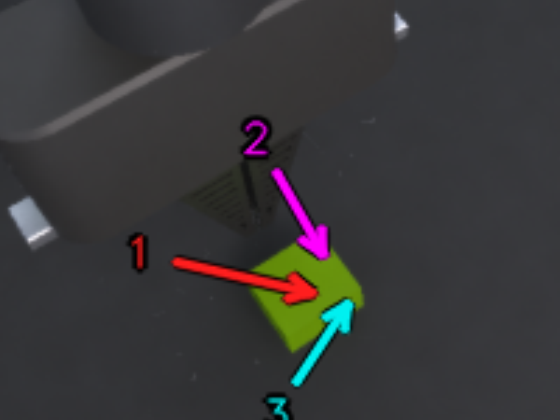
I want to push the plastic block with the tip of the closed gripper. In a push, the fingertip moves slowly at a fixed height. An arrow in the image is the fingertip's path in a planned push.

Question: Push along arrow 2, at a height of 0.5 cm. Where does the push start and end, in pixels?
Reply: From (276, 172) to (323, 254)

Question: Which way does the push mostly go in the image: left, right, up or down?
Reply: down

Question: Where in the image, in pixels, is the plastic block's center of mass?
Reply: (304, 290)

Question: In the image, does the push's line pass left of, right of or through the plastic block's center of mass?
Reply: Right of it

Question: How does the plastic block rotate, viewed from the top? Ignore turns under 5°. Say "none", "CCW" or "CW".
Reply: CW
